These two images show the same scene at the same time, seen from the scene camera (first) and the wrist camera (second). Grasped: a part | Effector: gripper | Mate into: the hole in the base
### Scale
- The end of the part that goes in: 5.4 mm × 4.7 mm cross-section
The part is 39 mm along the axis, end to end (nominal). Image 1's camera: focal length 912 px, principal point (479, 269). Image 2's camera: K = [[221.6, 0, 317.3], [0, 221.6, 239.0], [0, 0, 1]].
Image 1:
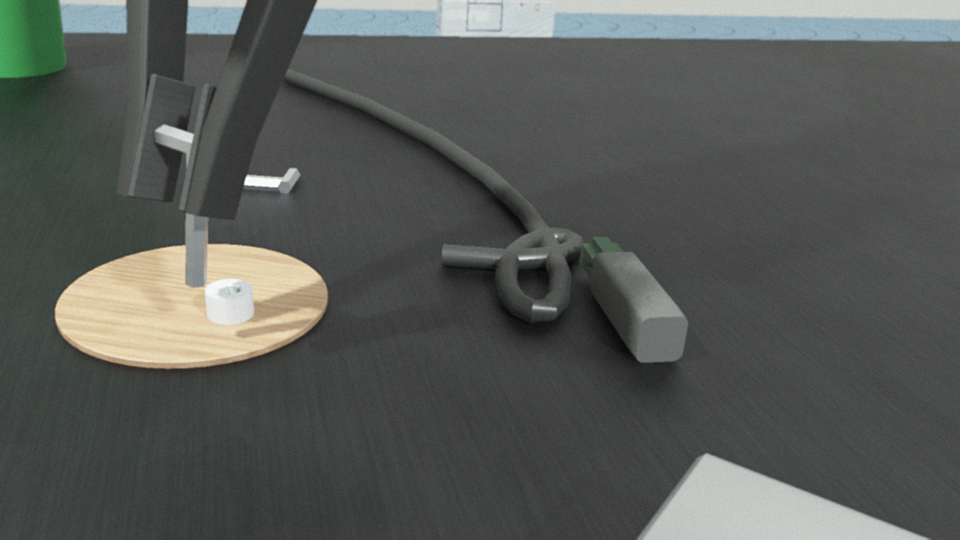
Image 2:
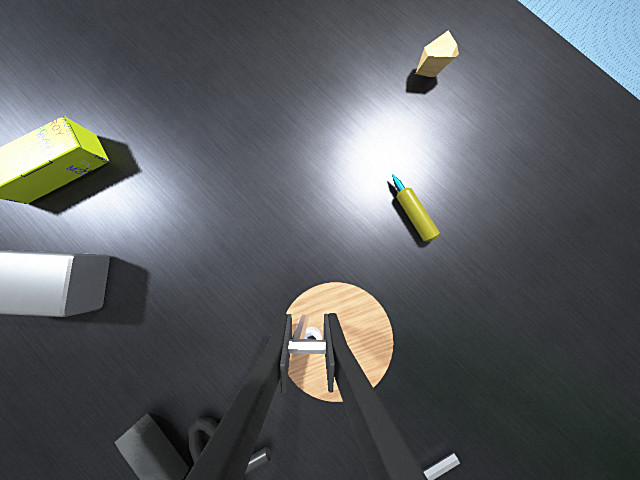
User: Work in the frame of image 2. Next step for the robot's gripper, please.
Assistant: Swing the part's tail end 2° right and 4° toward the camera, pivoting on its tip. Twist it 20° counterclockwise, as seen from its tail end. Shift the part 6.0 mm right and 14.8 mm away from the camera. Then push it straight in.
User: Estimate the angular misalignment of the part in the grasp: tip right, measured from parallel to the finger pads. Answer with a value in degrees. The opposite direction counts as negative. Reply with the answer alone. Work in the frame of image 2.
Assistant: 4
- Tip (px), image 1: (196, 284)
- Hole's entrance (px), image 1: (229, 289)
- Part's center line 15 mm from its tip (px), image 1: (196, 229)
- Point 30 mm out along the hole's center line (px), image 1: (222, 184)
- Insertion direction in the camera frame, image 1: [-0.06, 0.91, 0.42]
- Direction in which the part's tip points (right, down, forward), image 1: [-0.13, 0.92, 0.38]
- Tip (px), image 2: (304, 318)
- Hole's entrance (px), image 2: (311, 340)
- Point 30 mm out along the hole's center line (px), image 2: (310, 363)
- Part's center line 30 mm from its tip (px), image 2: (297, 340)
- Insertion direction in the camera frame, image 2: [-0.01, 0.10, 0.99]
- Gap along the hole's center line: 8.6 mm
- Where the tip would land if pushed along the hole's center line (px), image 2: (304, 314)
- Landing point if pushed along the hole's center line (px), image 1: (198, 315)
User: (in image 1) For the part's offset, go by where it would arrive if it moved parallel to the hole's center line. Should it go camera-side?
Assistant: No.
